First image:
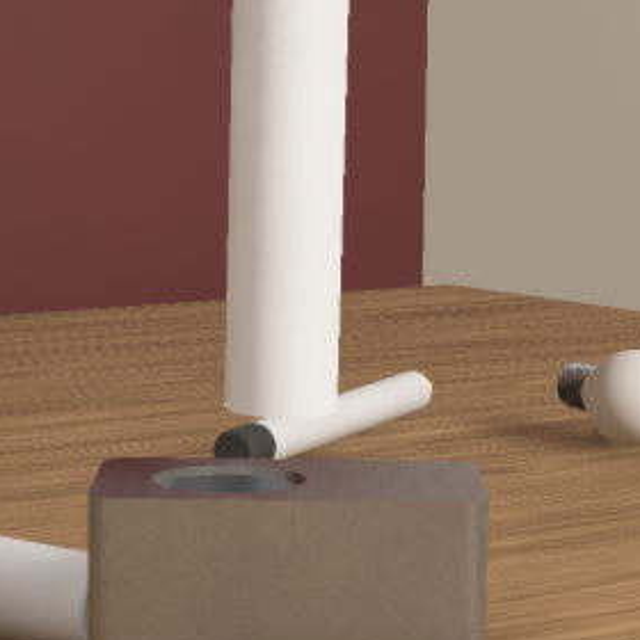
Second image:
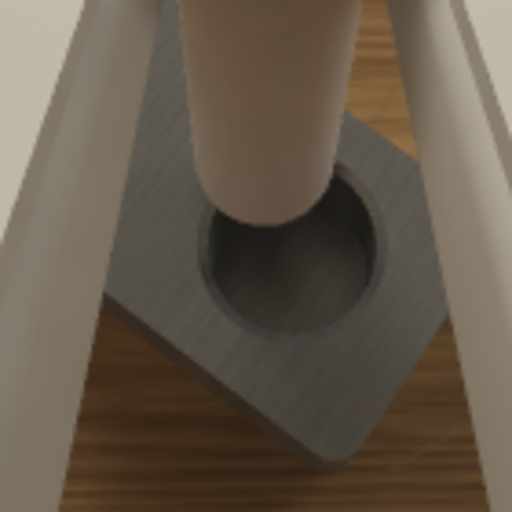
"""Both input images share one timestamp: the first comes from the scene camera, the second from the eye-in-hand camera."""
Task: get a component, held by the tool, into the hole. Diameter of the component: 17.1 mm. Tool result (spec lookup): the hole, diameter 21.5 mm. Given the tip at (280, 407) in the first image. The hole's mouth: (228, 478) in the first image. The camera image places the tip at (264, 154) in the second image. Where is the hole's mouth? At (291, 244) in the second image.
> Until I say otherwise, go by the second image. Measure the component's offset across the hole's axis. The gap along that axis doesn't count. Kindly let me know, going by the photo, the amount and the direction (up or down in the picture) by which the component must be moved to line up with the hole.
Down, 8.8 mm
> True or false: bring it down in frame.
True
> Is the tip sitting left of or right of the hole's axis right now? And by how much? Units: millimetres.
Left, 3.4 mm
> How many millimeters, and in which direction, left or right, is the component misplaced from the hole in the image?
3.4 mm, left
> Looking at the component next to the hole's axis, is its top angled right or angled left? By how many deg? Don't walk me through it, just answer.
Right, 0.8°
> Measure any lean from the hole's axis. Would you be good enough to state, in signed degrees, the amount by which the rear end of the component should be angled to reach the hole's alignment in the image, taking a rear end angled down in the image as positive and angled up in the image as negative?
+2.4°
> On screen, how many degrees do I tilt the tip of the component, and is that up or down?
2.4°, up
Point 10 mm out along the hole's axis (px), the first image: (229, 414)
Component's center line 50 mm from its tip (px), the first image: (288, 77)
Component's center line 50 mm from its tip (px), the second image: (269, 29)
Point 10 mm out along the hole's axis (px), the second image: (292, 231)
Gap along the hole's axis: 12.0 mm
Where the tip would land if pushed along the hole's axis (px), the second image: (264, 173)
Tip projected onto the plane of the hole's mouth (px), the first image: (279, 485)
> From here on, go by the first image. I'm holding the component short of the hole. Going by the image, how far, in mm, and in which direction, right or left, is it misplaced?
7.8 mm, right
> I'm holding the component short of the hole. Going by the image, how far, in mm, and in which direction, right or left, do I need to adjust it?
7.8 mm, left
